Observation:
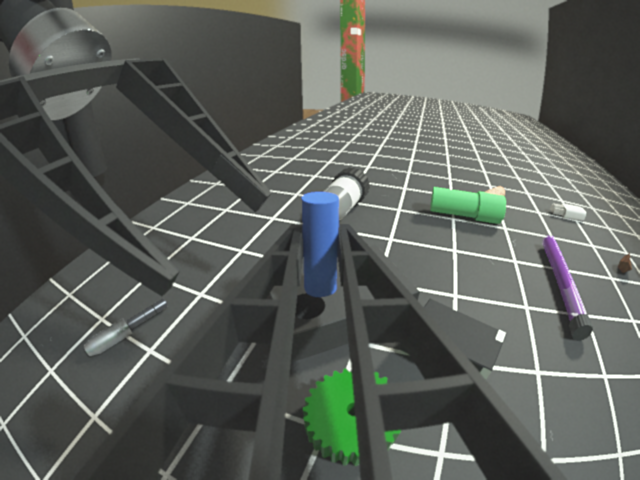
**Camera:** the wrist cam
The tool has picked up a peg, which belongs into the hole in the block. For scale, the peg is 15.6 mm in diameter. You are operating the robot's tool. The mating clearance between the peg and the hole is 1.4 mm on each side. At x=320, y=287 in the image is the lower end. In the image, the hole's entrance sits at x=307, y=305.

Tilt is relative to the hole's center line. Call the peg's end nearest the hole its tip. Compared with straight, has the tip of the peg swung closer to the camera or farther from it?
closer

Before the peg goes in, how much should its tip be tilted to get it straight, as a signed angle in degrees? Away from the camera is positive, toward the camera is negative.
+8°

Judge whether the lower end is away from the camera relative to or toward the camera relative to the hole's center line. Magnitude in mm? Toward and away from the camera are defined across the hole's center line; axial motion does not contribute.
Away, 2 mm

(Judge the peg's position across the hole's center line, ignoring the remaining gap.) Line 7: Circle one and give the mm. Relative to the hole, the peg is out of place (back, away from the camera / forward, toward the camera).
Back, away from the camera, 2 mm
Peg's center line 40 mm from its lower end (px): x=320, y=209
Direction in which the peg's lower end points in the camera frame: [0.00, 0.92, 0.40]
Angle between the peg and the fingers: 90°
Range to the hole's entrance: 15.4 cm
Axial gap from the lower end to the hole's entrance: 10 mm
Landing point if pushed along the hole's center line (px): x=320, y=302
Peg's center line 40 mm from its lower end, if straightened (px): x=318, y=215
